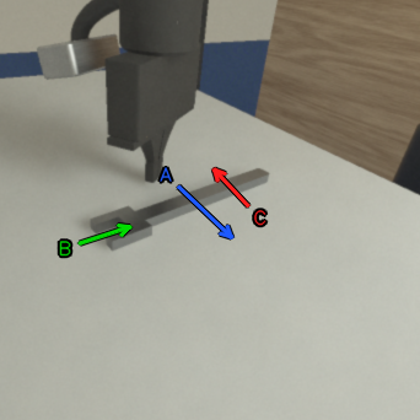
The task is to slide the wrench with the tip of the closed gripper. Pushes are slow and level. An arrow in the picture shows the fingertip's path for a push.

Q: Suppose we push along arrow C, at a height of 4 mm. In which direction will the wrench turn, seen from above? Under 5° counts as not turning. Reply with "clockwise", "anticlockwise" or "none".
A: anticlockwise
